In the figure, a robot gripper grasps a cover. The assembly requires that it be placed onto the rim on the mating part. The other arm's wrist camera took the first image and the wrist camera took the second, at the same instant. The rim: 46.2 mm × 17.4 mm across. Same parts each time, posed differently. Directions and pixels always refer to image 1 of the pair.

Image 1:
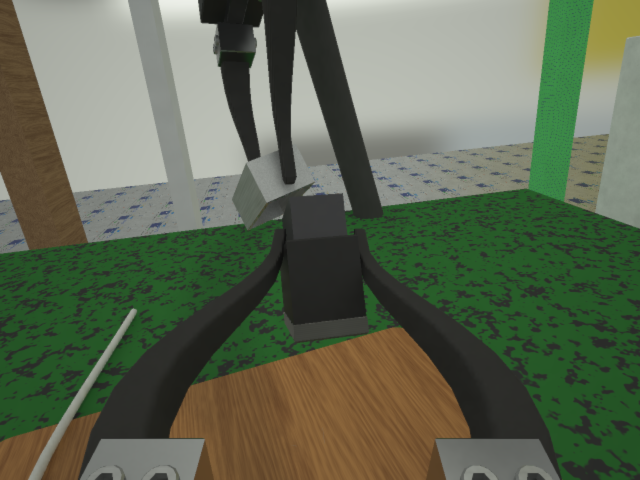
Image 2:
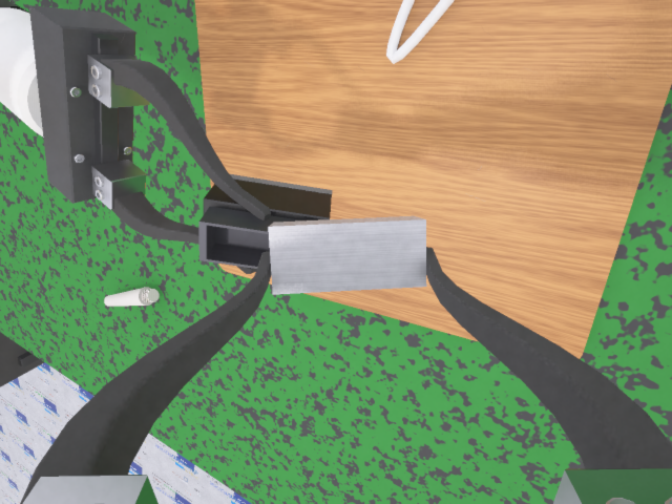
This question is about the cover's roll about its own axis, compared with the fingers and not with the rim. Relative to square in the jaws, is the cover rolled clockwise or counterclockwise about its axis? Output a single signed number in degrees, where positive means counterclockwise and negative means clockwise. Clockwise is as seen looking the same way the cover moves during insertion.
0.6
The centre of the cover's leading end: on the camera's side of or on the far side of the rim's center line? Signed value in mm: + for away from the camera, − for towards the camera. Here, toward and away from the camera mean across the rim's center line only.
31.4
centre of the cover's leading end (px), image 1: (277,209)

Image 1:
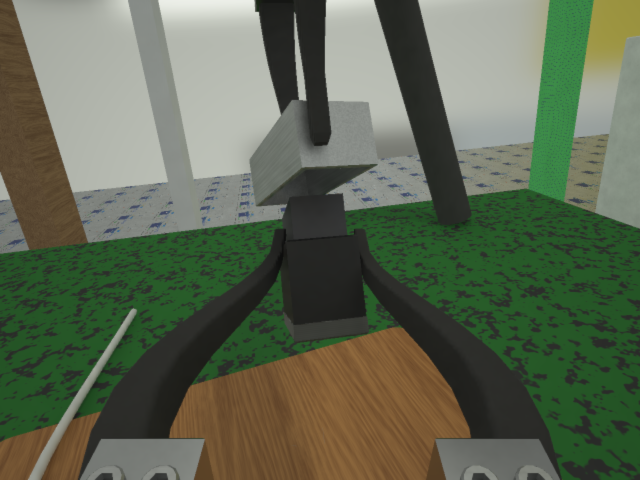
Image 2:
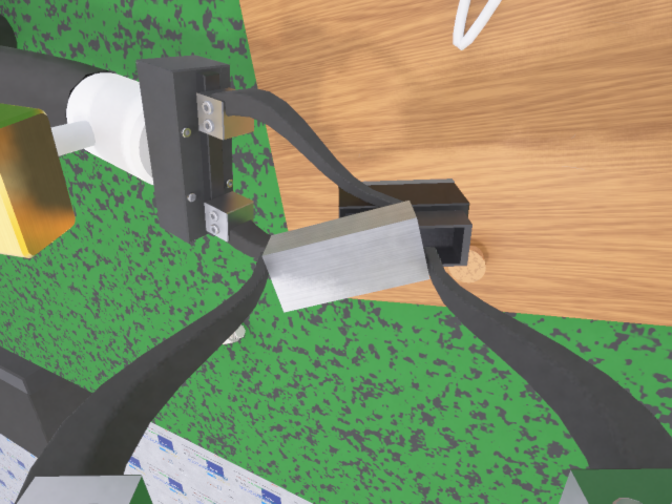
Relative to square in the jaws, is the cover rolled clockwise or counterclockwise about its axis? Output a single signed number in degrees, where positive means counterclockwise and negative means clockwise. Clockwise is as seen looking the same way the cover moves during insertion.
13.7
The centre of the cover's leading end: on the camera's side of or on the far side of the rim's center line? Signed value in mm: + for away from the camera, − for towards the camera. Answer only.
-23.0
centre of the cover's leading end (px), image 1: (308,189)

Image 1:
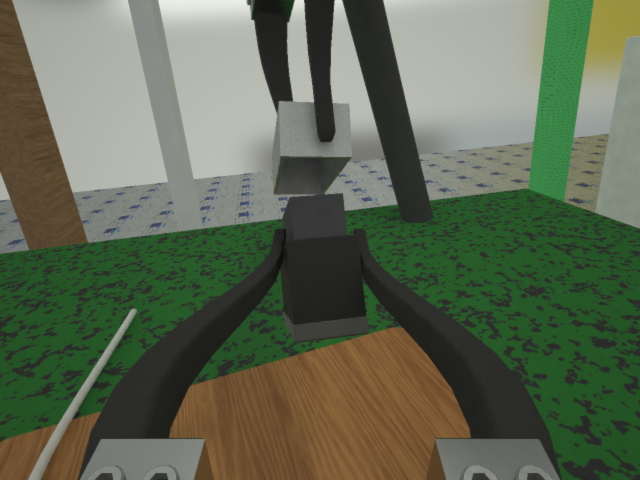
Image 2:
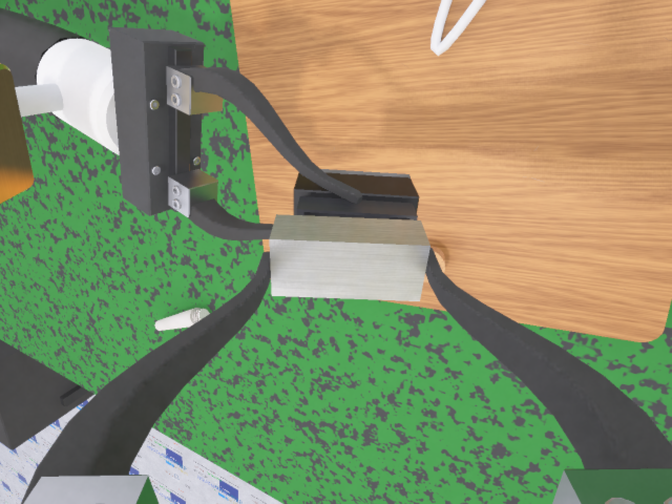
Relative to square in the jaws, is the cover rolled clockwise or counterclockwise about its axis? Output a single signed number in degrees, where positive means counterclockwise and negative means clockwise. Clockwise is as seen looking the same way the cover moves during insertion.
-4.8
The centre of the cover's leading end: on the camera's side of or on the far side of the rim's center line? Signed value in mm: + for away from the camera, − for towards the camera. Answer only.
-3.4
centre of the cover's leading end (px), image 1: (306,179)
